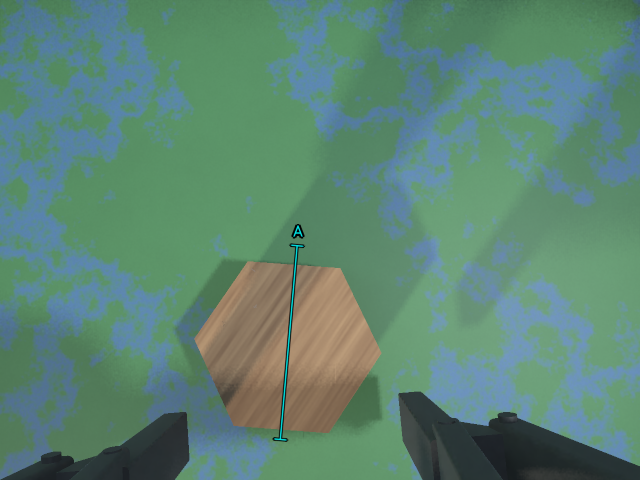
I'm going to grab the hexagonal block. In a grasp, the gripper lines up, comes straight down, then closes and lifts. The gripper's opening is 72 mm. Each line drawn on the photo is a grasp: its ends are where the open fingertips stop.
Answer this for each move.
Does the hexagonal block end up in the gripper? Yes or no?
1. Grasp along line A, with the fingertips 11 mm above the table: Yes
